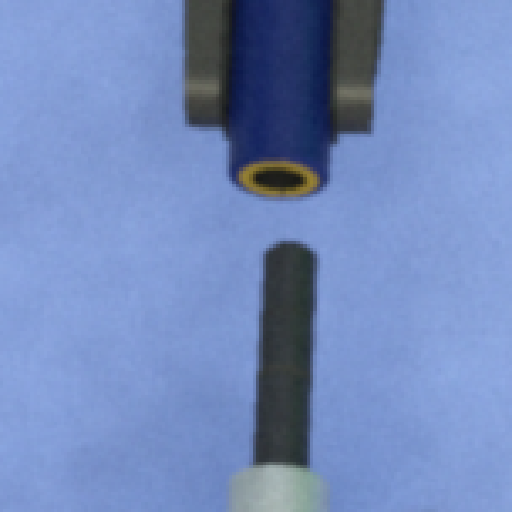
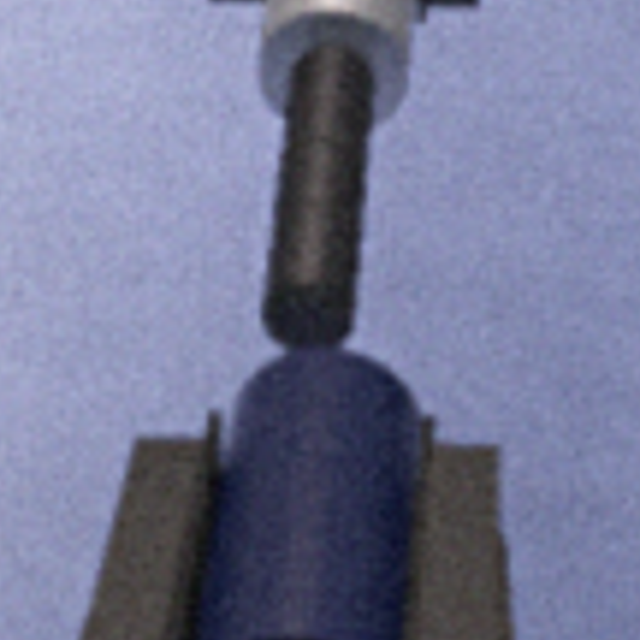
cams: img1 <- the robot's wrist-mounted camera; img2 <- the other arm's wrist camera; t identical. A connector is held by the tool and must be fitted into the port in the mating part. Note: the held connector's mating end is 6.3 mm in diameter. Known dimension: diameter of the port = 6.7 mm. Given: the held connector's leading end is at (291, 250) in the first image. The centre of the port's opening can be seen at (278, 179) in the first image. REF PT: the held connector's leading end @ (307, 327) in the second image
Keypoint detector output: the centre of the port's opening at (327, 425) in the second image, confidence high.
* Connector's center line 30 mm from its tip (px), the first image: (279, 486)
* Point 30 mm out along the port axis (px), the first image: (269, 419)
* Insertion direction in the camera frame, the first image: [0.01, -0.97, 0.24]
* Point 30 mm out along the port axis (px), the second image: (351, 201)
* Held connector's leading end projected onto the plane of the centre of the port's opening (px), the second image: (297, 404)
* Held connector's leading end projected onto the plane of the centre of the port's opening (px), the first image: (293, 174)
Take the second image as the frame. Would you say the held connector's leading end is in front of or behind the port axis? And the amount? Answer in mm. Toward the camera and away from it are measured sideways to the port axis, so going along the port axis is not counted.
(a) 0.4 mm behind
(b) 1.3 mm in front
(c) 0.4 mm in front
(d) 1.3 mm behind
b
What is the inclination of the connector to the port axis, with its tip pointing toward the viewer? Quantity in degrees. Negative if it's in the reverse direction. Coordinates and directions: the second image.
-7.5
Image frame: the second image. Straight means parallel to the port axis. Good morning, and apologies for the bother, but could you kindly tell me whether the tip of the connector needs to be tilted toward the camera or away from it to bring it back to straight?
Toward
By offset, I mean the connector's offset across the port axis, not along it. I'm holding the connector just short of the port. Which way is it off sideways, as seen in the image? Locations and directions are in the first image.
Right.
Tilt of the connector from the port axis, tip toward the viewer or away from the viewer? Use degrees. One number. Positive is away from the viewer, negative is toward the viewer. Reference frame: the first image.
7.5
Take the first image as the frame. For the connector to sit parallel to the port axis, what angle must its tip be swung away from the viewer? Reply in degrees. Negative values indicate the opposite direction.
-7.5
